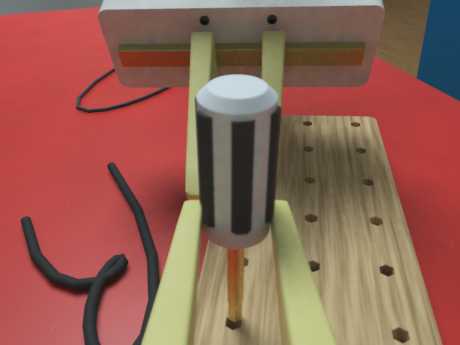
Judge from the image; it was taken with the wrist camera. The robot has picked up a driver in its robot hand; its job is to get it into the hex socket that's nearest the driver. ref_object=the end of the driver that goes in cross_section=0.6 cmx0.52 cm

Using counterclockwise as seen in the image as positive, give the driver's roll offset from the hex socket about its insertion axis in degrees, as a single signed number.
7
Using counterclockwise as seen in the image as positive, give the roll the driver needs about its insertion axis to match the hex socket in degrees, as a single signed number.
-7
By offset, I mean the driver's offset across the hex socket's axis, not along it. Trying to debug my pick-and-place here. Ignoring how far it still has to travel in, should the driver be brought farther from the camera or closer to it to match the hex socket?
Closer
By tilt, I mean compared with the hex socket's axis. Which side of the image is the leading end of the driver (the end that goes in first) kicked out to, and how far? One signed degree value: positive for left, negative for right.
2°
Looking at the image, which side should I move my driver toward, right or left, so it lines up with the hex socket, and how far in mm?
Left, 0.7 mm
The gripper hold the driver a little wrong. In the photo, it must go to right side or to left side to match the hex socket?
Left side
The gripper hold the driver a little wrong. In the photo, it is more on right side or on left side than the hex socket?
Right side
